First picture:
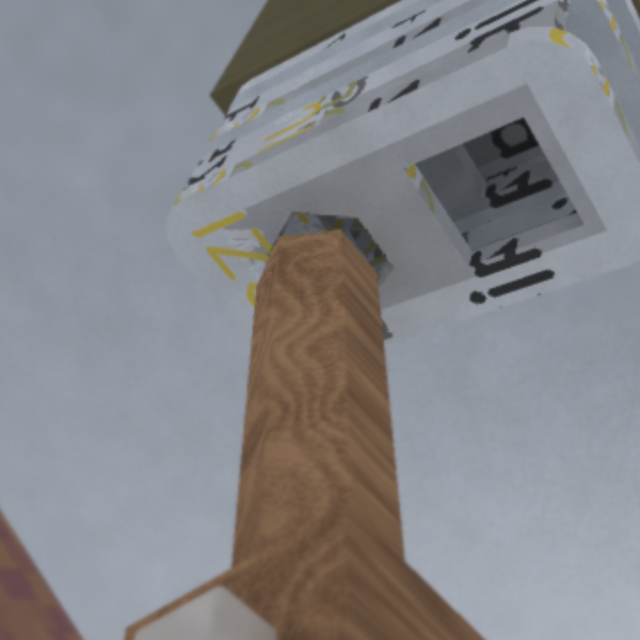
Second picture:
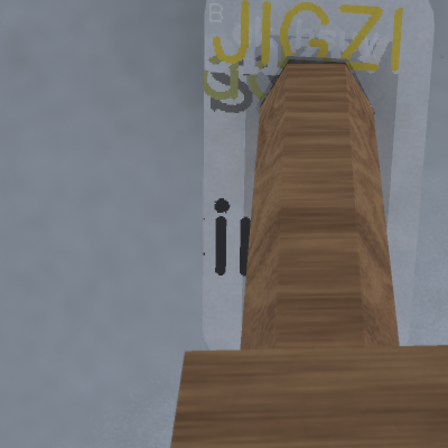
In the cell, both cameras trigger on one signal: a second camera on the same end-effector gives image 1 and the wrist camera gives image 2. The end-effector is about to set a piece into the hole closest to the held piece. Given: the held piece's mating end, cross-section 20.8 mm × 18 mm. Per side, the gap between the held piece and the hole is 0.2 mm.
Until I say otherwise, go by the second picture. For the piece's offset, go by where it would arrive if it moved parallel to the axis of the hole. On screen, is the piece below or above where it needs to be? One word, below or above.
above

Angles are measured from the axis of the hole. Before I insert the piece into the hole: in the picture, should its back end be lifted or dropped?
Lifted

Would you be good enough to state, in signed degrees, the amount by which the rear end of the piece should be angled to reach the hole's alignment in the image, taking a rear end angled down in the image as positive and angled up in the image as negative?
-18°

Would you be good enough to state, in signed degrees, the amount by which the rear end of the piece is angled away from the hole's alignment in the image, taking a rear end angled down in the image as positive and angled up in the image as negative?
+18°

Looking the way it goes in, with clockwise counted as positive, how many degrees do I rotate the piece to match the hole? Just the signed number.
+3

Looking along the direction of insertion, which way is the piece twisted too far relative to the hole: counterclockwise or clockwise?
counterclockwise

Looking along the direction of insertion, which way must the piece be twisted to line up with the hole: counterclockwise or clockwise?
clockwise
